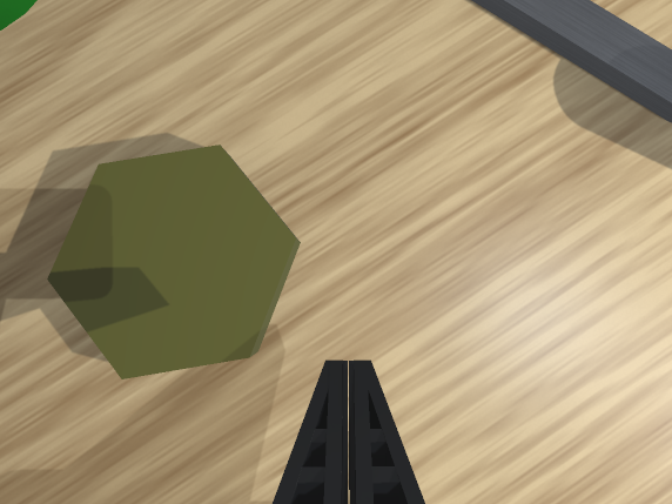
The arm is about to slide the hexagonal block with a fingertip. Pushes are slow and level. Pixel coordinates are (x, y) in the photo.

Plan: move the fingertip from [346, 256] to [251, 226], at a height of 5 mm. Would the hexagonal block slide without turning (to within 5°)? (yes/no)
no

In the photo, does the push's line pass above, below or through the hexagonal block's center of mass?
Above it

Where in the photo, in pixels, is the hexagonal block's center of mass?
[180, 260]

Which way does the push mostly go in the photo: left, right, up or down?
left
